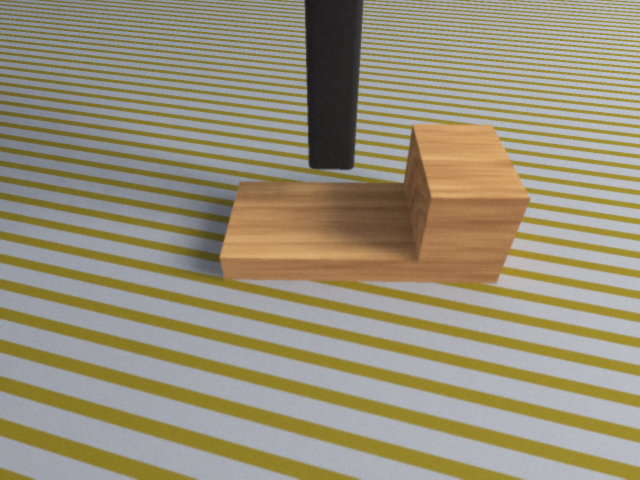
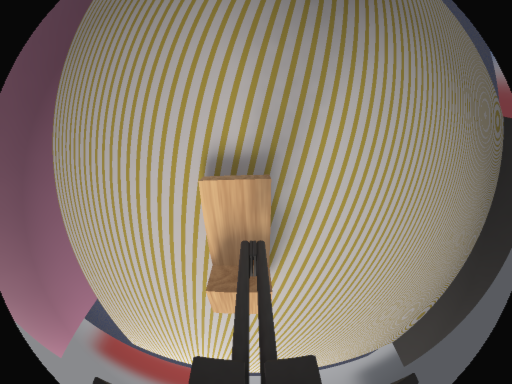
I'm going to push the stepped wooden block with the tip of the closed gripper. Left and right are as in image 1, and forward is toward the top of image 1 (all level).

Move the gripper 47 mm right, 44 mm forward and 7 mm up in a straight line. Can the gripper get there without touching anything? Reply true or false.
true
